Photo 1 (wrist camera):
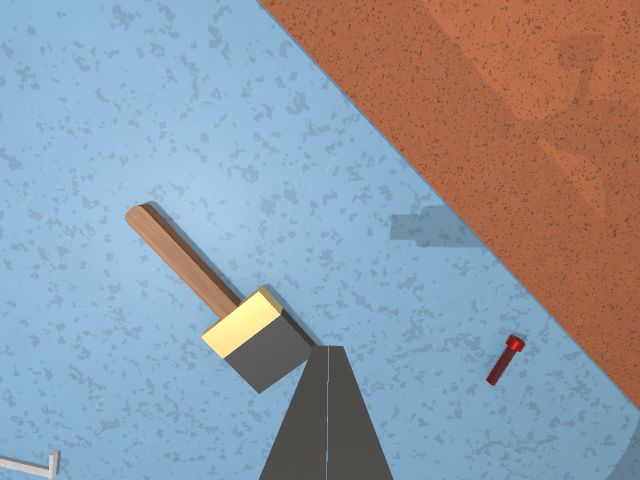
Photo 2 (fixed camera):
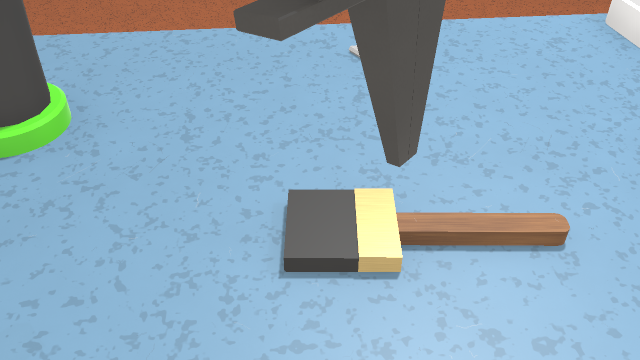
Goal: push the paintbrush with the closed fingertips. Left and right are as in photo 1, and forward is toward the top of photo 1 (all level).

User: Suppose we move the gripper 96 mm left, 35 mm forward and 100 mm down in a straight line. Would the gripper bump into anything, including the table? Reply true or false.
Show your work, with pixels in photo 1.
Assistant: Path of the gripper's tip: (328, 349) to (192, 220)
Height above the table: 128 mm to 28 mm
Nothing is in the way.
Answer: false
